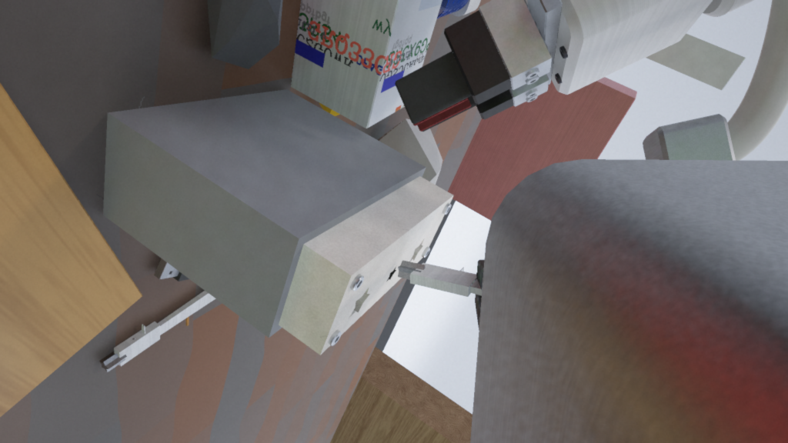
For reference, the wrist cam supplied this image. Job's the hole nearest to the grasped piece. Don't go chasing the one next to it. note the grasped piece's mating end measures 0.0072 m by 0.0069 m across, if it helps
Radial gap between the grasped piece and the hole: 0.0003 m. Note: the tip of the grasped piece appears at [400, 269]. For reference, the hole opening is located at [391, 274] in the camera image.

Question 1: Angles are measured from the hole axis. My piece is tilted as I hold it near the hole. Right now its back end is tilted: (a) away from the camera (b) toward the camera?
b
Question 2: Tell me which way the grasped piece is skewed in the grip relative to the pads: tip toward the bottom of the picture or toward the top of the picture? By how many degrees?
0 deg
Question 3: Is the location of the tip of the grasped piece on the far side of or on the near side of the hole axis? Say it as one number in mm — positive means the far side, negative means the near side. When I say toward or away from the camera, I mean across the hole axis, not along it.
-6
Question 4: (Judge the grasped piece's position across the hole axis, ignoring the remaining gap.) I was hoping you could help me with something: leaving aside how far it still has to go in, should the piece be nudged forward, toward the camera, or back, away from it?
back
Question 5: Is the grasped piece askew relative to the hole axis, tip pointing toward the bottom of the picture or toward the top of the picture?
down
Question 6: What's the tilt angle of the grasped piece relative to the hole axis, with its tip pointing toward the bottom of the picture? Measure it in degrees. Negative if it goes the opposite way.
18
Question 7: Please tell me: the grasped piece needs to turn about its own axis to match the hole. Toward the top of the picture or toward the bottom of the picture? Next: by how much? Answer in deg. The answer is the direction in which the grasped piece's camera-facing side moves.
down, 2 deg
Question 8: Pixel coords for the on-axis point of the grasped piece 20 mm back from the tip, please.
[446, 279]
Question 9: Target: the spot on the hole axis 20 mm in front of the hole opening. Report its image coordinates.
[431, 299]
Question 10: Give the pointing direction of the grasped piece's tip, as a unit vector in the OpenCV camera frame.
[-0.88, -0.16, 0.44]
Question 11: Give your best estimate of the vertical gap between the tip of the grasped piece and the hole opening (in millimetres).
3 mm
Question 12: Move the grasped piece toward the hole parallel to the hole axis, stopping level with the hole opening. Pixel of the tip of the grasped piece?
[394, 265]
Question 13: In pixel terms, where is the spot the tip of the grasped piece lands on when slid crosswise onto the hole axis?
[398, 278]
